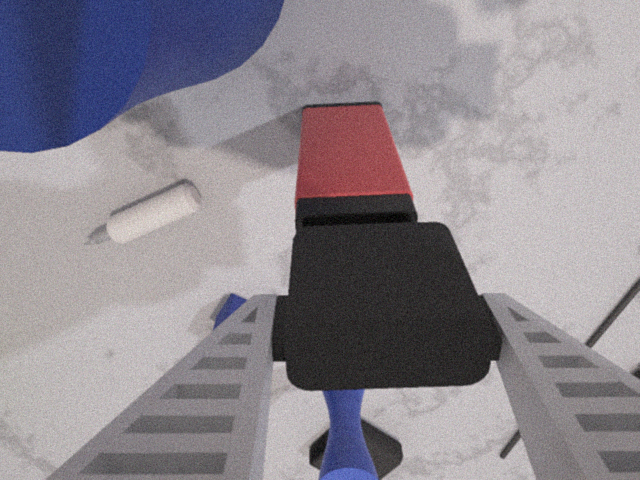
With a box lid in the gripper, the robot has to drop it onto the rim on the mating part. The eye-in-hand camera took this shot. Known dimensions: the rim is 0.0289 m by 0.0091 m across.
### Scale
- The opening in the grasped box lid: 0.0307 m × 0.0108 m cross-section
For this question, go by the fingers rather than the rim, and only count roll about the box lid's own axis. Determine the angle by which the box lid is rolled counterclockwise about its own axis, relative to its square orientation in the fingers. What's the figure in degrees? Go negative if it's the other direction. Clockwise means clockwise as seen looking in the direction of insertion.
+2

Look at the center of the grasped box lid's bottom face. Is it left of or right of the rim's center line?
Right

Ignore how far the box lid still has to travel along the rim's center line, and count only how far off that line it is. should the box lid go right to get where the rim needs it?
no

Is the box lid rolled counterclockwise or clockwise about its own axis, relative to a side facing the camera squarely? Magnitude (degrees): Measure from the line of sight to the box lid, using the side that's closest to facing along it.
Clockwise, 8°
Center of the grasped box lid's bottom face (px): [371, 253]
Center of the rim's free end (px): [356, 230]
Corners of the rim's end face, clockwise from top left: [294, 215], [418, 210], [416, 244], [296, 249]
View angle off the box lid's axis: 30°
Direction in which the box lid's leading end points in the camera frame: [0.00, -0.47, 0.88]
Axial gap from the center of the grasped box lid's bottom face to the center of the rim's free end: 11 mm
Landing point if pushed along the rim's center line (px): [367, 229]
